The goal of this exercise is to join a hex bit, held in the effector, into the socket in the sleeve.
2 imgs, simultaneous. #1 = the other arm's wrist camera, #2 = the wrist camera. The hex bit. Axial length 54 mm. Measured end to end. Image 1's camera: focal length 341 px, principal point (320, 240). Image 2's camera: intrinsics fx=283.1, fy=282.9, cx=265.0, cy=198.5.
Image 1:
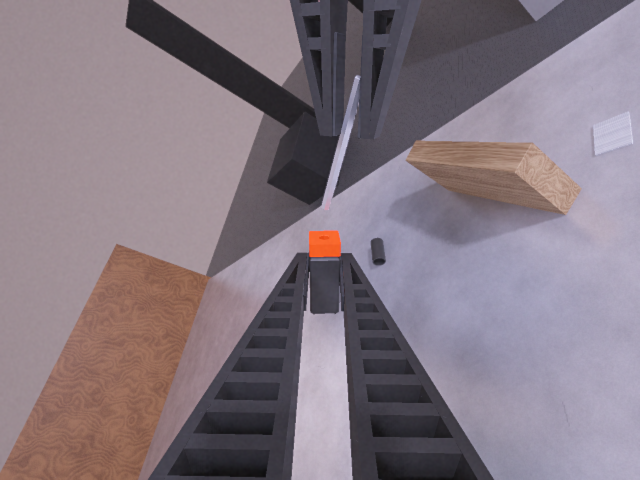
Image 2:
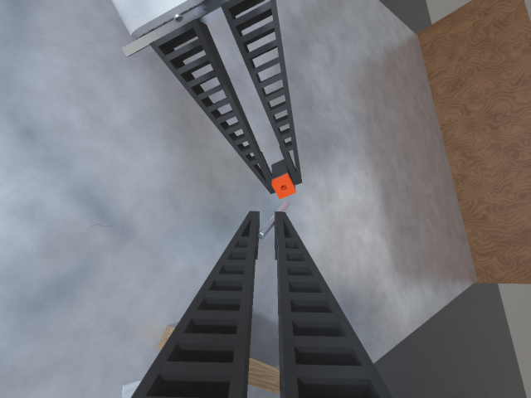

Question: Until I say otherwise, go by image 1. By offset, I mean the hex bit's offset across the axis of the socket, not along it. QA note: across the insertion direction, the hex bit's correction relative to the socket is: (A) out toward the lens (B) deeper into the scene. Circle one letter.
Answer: A
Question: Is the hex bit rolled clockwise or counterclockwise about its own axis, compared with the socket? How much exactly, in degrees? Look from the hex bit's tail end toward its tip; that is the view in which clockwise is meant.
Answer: Can't tell exactly from this view: somewhere between 36 degrees clockwise and 11 degrees counterclockwise. A closer look or another angle would help.
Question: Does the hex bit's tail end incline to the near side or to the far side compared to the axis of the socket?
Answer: Near side
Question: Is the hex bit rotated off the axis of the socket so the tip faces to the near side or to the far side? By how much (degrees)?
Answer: Far side, 18 degrees
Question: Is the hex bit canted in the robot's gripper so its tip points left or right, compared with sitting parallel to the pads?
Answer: Left
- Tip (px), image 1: (325, 207)
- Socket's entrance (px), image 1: (324, 237)
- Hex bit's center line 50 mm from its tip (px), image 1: (357, 90)
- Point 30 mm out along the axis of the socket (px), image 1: (324, 167)
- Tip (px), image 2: (287, 203)
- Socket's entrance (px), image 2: (283, 188)
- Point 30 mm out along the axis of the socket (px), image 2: (285, 210)
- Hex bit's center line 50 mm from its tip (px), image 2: (263, 232)
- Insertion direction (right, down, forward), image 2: [0.02, -0.49, 0.87]
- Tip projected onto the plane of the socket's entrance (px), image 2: (286, 195)
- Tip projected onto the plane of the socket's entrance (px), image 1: (325, 231)
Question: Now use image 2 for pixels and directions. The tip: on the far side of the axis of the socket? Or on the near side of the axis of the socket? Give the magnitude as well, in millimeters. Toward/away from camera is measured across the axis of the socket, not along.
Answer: Far side, 6.0 mm
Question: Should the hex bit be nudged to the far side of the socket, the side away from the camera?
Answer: No
